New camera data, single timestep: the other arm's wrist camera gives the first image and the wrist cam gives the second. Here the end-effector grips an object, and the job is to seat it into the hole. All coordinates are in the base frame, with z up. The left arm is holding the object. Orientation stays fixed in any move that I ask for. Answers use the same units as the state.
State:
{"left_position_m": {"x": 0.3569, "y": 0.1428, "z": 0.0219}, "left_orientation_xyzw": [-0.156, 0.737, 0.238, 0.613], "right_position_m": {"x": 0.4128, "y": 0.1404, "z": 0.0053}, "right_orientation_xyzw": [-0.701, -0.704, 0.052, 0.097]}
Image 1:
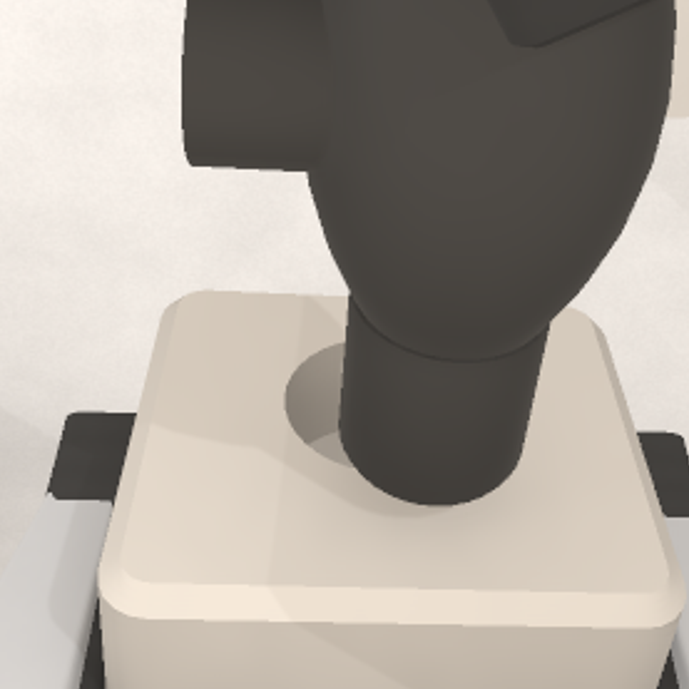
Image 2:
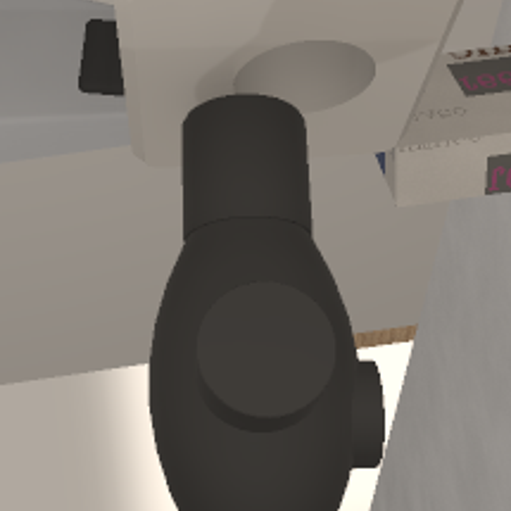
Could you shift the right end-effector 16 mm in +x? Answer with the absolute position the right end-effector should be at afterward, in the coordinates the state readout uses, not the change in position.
{"x": 0.4288, "y": 0.1404, "z": 0.0053}
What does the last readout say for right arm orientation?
[-0.701, -0.704, 0.052, 0.097]
